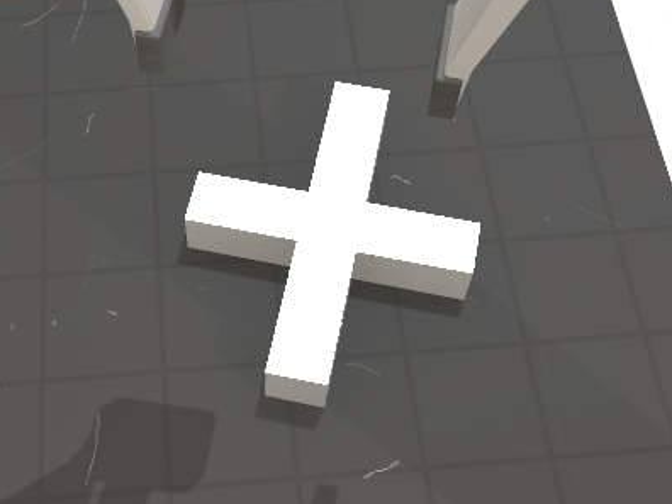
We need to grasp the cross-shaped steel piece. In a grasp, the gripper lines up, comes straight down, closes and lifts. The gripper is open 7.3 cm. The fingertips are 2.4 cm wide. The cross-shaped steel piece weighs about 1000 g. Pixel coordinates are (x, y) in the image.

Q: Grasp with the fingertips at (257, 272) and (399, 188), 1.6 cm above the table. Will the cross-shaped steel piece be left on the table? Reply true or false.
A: false
